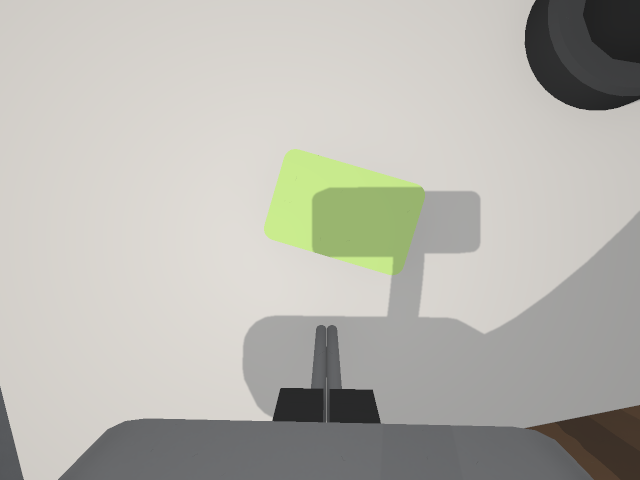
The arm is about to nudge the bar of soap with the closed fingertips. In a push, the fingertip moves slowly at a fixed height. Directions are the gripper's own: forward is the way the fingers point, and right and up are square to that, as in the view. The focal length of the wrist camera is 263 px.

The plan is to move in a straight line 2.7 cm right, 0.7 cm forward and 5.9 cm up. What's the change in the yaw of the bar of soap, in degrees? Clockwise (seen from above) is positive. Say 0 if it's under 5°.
-24

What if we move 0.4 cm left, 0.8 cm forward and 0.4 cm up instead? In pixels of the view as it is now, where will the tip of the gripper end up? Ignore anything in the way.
(320, 324)

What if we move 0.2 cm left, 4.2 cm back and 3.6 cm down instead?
(322, 452)

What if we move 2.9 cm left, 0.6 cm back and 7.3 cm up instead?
(274, 216)
